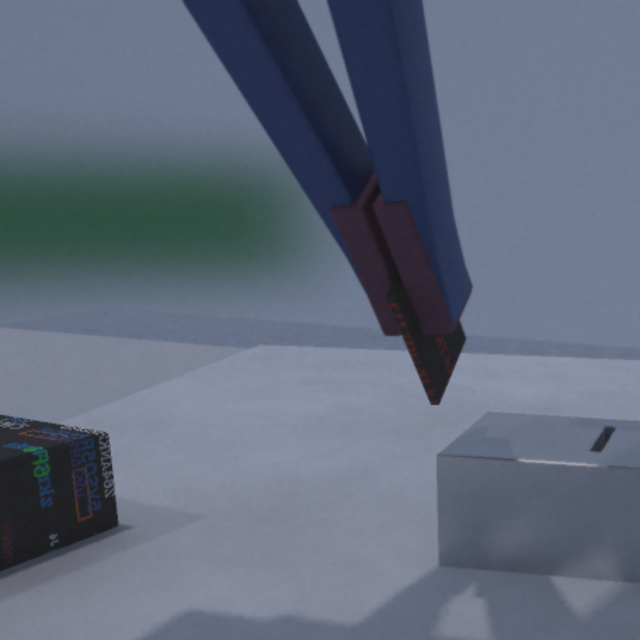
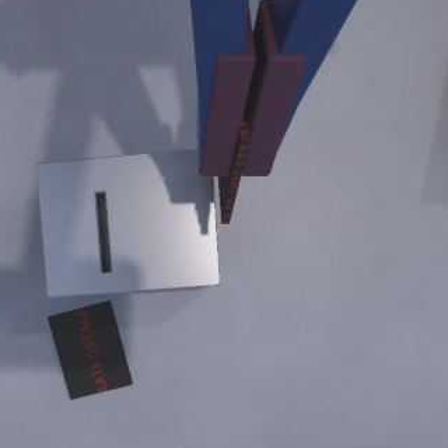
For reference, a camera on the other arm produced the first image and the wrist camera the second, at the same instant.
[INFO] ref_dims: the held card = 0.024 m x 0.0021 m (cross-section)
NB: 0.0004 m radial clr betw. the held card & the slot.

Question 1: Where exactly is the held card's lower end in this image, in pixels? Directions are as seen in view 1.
(449, 371)
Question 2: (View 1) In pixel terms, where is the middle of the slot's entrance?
(603, 437)
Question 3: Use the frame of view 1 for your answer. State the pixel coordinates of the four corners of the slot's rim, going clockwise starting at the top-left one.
(605, 425), (616, 425), (600, 451), (588, 450)
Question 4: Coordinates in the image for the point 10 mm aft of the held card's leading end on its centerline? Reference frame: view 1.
(437, 339)
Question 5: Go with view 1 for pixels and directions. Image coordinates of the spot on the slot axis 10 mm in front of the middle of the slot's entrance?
(603, 398)
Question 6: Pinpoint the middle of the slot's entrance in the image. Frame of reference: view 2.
(103, 232)
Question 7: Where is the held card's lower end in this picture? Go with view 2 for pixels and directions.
(222, 188)
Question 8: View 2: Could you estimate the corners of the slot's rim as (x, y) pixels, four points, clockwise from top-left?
(95, 192), (104, 191), (110, 271), (101, 272)
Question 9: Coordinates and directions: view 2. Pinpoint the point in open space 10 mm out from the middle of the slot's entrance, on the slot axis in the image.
(97, 230)
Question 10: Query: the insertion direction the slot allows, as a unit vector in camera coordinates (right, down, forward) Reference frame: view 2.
[0.09, -0.08, 0.99]
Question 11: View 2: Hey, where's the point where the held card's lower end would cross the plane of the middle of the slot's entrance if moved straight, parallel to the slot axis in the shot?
(219, 195)
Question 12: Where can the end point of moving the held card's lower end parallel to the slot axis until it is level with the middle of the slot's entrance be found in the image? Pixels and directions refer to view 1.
(450, 436)
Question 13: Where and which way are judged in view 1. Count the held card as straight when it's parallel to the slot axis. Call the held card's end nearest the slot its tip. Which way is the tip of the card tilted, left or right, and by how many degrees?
Right, 14 degrees
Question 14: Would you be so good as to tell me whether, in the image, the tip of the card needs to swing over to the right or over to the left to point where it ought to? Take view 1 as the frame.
It needs to swing 14° over to the left.
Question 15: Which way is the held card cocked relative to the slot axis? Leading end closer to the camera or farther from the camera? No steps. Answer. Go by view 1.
farther
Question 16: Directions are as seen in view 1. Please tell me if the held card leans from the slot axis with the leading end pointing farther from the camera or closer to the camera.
farther
